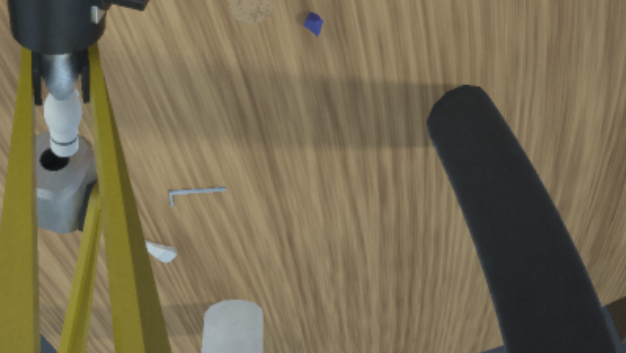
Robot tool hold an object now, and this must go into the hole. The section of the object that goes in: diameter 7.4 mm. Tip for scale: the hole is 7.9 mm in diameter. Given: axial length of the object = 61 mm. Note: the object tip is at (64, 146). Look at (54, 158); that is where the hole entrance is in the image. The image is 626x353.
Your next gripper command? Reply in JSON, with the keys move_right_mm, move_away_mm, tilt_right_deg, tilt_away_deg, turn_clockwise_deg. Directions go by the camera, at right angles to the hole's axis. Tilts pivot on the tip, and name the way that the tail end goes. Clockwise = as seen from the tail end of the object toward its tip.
{"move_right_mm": -3.4, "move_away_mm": 0.9, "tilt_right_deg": -6, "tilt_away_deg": 1, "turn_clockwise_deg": 0}
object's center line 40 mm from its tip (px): (58, 30)
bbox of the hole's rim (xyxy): [40, 147, 68, 170]
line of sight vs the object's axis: 39°
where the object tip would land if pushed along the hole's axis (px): (67, 158)
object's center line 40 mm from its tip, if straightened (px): (40, 32)
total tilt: 6°
